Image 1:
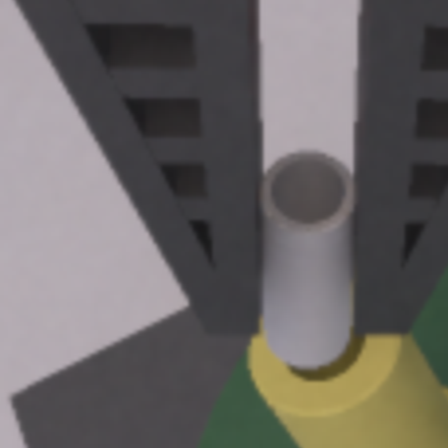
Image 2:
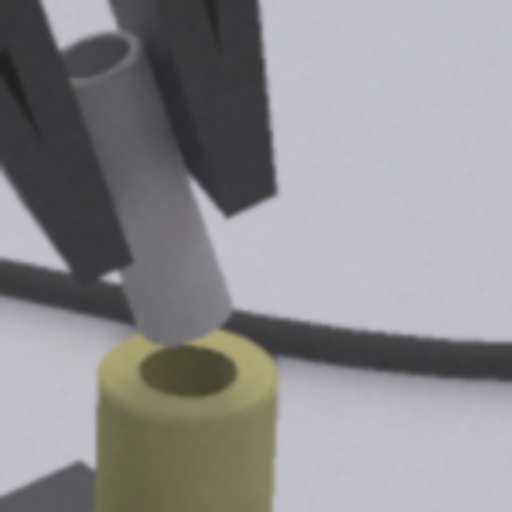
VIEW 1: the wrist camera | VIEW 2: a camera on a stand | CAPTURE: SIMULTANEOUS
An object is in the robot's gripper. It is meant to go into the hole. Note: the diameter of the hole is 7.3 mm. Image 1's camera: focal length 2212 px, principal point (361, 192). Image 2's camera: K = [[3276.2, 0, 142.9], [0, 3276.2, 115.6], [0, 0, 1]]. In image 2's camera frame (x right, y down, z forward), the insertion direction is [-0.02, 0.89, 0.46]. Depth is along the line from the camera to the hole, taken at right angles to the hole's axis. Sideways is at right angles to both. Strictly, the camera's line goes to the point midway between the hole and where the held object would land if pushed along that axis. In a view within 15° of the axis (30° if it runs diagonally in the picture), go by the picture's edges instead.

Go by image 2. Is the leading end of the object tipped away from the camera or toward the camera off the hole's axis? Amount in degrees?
Away, 4°
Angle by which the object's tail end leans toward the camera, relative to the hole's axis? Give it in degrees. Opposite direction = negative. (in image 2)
4
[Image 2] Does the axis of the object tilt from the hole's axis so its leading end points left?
No
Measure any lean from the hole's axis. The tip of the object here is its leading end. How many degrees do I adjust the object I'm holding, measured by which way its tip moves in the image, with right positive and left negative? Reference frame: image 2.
-18°
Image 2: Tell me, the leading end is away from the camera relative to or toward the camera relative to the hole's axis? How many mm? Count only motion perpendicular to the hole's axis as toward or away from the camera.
Away, 0.9 mm
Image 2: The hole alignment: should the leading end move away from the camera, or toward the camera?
Toward
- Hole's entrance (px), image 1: (323, 342)
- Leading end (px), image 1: (307, 328)
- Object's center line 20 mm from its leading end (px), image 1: (308, 209)
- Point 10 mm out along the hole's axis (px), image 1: (285, 285)
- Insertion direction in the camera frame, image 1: [0.29, 0.52, 0.81]
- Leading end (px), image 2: (185, 315)
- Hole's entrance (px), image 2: (188, 371)
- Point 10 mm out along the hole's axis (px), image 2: (192, 252)
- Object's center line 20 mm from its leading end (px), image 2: (104, 89)
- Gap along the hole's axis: 4.2 mm
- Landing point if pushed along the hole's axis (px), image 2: (184, 364)
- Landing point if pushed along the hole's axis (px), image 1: (322, 352)
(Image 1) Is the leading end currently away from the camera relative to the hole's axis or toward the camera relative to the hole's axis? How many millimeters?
Toward, 0.8 mm
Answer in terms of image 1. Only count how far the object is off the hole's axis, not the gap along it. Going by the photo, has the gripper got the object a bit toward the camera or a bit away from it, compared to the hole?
A bit toward the camera, 0.8 mm.
